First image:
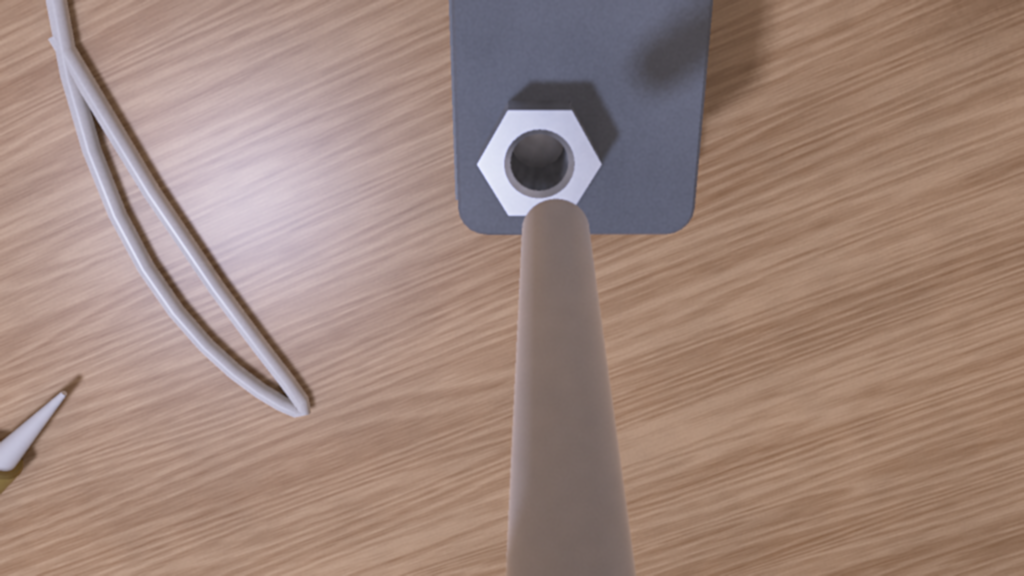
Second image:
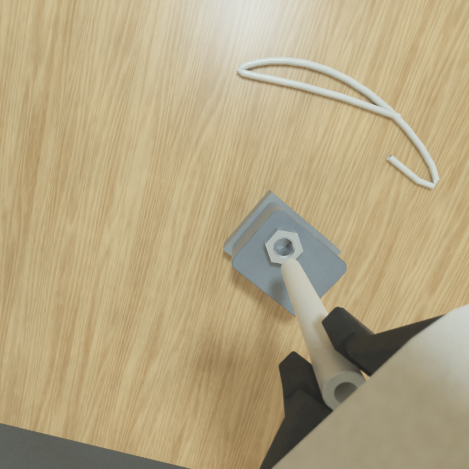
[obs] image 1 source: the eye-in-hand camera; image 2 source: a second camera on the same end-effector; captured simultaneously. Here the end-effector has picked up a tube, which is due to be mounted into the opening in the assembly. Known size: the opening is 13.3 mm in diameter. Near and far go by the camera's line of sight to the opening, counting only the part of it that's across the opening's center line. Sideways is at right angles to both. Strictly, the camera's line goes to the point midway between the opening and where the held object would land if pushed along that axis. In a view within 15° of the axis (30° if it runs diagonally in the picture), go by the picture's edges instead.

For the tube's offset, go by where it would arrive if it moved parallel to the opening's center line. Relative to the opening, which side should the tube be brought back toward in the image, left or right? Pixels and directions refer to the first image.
Left
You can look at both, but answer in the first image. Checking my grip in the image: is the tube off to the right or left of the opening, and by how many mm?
Right, 2.0 mm
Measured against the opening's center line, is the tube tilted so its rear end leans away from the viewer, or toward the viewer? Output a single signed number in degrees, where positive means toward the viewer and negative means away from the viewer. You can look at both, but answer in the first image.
-4
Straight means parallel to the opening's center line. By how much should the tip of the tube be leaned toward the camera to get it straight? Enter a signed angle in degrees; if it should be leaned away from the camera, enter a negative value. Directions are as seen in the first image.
-4°
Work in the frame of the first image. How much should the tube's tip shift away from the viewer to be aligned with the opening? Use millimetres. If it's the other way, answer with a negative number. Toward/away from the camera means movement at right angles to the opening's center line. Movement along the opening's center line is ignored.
-0.9
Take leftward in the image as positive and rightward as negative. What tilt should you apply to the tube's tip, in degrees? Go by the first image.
2°
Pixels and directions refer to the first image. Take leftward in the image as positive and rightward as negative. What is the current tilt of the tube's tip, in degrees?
-2°
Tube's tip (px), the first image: (555, 229)
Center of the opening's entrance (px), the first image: (539, 164)
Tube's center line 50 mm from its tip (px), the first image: (562, 385)
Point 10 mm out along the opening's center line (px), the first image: (540, 176)
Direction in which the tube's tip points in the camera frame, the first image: [0.02, -0.46, 0.89]
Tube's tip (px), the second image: (290, 268)
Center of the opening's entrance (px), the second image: (284, 247)
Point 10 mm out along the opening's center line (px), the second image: (286, 251)
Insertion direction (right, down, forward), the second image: [0.00, -0.23, 0.97]
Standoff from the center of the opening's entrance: 42.3 mm
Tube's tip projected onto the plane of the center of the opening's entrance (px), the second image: (281, 249)
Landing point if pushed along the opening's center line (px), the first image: (548, 167)
